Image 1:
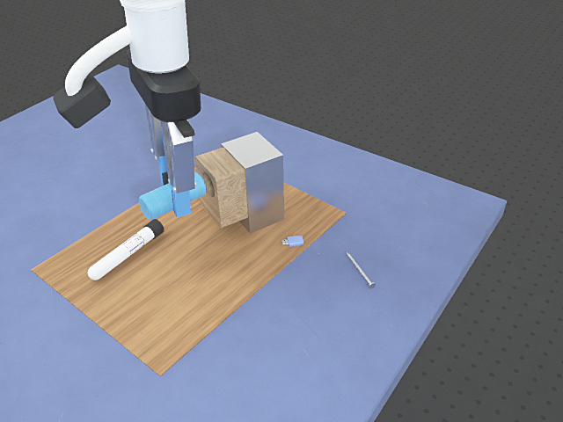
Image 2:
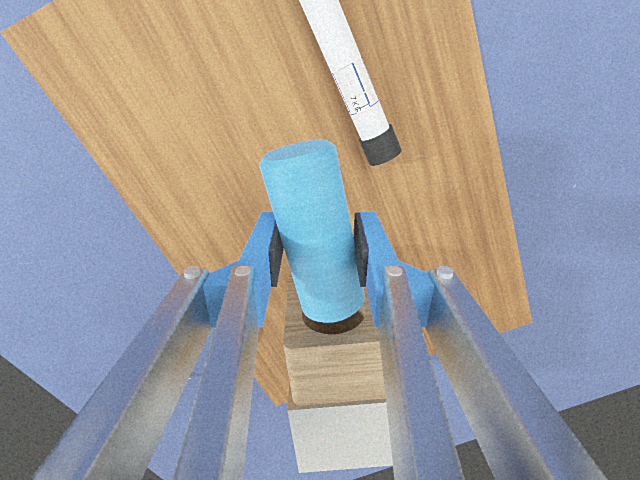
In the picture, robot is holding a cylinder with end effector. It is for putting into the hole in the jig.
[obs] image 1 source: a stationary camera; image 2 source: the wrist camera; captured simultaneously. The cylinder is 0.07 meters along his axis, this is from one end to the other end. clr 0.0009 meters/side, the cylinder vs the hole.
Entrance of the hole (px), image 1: (208, 184)
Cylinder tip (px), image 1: (200, 183)
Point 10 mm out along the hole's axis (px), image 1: (200, 187)
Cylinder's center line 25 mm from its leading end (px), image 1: (181, 191)
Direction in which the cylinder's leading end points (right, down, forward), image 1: [0.78, -0.41, 0.48]
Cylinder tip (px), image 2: (333, 303)
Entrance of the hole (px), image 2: (333, 311)
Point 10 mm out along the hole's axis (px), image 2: (331, 294)
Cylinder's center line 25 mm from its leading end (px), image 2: (322, 256)
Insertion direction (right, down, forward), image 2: [0.08, 0.90, 0.44]
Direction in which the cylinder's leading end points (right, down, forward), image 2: [0.21, 0.88, 0.43]
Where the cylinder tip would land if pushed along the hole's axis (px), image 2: (335, 319)
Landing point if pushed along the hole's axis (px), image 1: (207, 180)
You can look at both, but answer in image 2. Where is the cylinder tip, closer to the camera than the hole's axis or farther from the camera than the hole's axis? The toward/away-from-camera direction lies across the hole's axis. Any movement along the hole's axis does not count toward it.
Closer
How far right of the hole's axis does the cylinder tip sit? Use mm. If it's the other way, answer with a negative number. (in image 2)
+0.6
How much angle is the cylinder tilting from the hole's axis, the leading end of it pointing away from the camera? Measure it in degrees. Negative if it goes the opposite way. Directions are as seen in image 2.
0
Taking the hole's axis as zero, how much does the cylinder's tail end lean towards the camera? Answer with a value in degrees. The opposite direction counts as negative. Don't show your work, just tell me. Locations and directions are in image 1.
+6
